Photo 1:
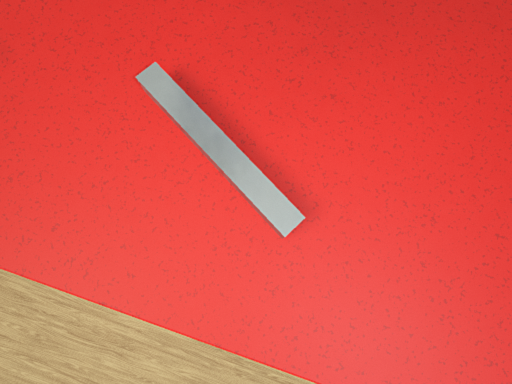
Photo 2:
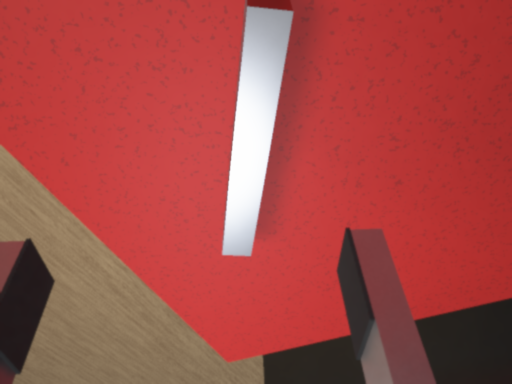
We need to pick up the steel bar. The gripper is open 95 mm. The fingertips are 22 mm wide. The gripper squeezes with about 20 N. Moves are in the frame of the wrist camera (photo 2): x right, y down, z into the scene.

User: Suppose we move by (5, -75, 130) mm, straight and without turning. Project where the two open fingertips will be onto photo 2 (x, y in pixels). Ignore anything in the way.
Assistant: (156, 107) and (306, 103)

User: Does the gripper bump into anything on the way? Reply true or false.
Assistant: false

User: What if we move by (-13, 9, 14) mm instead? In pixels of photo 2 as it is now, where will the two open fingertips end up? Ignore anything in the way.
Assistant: (27, 278) and (296, 268)

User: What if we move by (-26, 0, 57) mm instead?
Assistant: (50, 239) and (259, 232)
